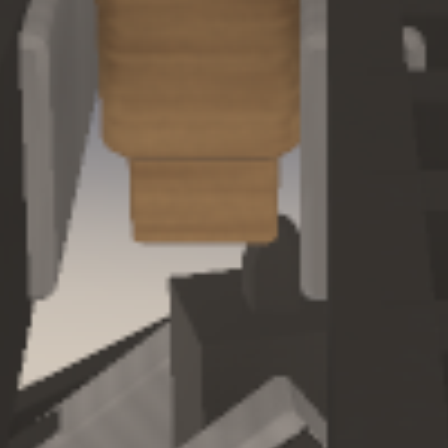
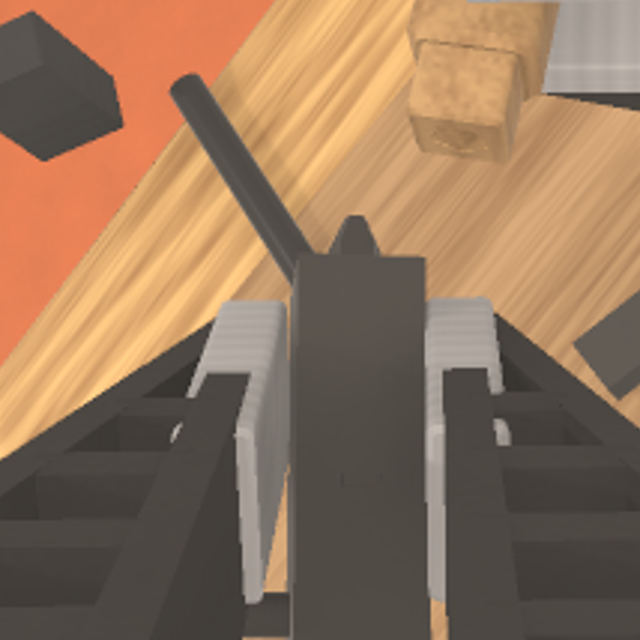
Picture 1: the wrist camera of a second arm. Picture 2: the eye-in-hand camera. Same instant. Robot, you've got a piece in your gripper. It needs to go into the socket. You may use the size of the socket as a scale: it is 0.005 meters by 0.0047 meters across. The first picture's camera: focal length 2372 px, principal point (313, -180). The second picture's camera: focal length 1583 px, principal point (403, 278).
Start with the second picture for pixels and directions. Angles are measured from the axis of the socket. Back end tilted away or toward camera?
toward
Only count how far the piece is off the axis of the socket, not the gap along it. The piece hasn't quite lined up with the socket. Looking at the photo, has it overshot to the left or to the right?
It has overshot to the left.
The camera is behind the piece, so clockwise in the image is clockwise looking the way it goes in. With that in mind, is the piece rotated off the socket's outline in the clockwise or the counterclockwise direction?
It's rotated off in the clockwise direction.
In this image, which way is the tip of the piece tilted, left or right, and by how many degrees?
Left, 12.6 degrees
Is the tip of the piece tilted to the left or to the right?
The tip is tilted to the left.
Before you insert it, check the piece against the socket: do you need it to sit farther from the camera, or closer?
Closer
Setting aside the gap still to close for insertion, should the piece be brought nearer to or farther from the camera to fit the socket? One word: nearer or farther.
nearer
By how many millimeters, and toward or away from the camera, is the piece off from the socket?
6 mm away from the camera.
